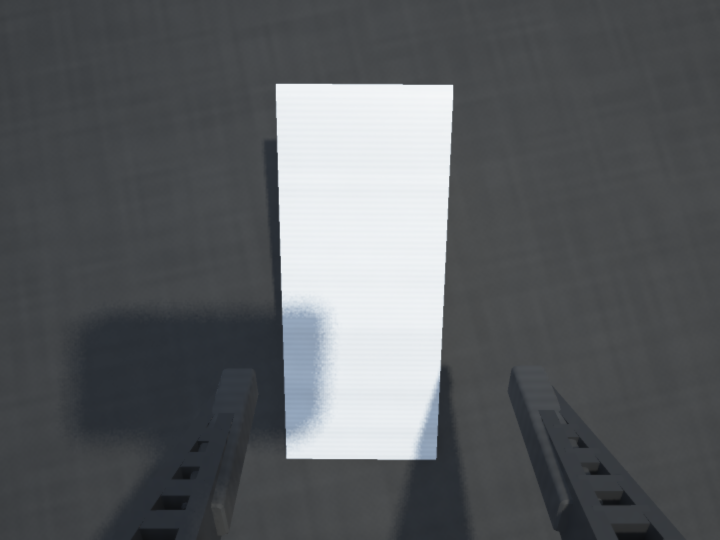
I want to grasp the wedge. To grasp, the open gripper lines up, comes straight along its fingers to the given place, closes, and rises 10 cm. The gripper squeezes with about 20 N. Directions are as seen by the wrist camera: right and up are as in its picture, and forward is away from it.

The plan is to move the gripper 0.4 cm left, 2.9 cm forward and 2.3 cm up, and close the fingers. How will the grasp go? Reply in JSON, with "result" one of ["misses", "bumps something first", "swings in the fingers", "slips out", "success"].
{"result": "misses"}

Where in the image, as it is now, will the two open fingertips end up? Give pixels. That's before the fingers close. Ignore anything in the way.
(261, 284) and (468, 282)

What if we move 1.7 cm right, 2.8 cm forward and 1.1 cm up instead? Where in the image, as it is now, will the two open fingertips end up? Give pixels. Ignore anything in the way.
(333, 323) and (541, 321)

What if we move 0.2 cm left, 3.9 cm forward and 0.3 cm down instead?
(273, 367) and (468, 365)

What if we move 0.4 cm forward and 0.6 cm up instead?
(260, 353) and (504, 351)

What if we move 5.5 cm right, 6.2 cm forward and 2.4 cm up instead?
(444, 278) and (615, 277)

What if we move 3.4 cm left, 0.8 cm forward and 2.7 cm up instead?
(128, 268) and (366, 266)

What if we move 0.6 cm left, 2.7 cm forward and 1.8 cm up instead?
(255, 300) and (463, 298)
